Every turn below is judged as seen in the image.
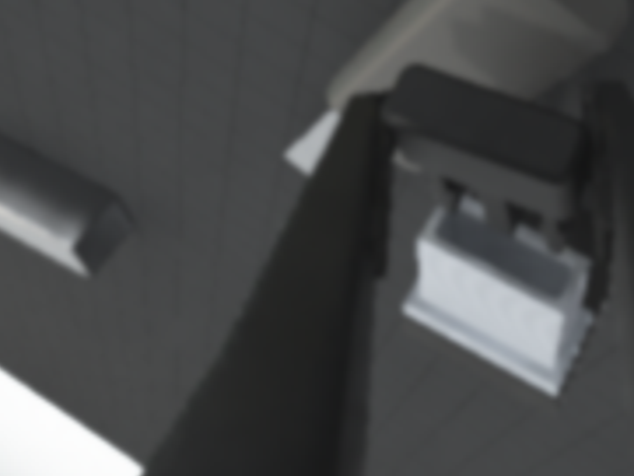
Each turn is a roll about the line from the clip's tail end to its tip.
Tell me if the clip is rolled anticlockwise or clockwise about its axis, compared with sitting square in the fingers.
Clockwise
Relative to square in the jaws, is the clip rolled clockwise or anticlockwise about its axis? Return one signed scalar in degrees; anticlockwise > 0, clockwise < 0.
-25
